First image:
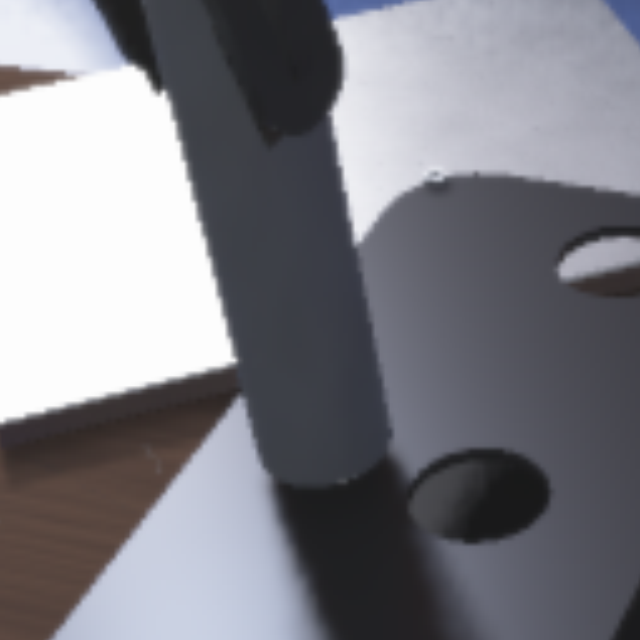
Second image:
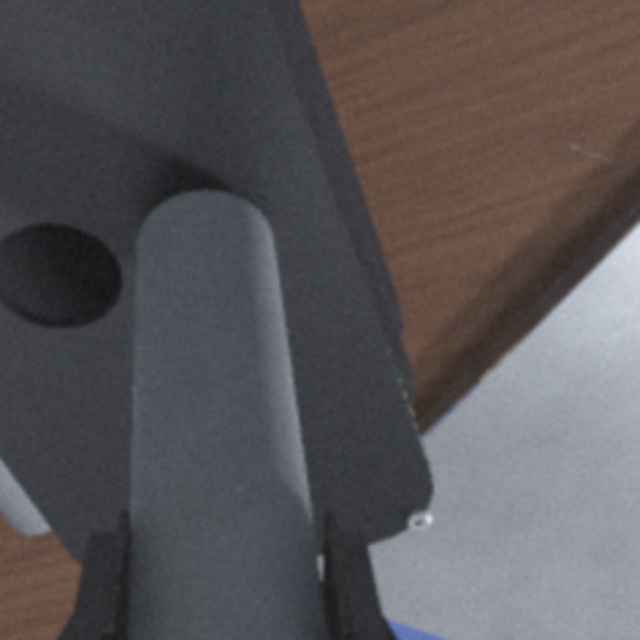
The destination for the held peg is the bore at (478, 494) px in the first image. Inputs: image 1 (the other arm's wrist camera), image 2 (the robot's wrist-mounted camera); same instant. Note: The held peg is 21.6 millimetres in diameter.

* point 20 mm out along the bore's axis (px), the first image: (469, 392)
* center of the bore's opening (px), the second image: (56, 278)

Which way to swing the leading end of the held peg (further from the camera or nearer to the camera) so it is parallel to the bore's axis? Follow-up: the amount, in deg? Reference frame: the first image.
further, 1 deg

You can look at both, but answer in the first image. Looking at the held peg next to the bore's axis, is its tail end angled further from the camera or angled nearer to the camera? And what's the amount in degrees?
further, 1 deg
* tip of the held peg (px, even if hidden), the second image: (204, 242)
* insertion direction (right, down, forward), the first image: [0.11, 0.72, 0.68]

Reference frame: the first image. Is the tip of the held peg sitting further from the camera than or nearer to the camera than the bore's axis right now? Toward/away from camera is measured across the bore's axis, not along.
further

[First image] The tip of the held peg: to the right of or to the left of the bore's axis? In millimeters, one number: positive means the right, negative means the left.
-22.7

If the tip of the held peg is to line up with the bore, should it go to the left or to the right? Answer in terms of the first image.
right
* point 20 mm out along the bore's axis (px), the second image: (40, 359)
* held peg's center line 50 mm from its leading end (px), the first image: (265, 177)
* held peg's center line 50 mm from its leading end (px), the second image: (218, 471)
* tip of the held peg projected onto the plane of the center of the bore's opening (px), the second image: (205, 236)
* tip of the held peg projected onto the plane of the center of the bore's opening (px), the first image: (328, 459)
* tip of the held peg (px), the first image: (326, 450)

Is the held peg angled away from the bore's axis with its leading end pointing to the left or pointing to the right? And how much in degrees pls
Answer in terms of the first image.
right, 3 deg

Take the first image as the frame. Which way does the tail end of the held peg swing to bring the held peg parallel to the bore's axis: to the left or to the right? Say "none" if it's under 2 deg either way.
right

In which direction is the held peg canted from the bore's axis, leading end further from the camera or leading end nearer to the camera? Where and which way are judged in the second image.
further

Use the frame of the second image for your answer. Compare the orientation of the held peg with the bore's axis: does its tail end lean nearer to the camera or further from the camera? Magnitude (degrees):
nearer, 2 deg

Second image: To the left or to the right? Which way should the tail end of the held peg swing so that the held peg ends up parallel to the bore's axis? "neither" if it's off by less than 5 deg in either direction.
neither

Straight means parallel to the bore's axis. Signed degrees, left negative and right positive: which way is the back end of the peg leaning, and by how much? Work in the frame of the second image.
+3°
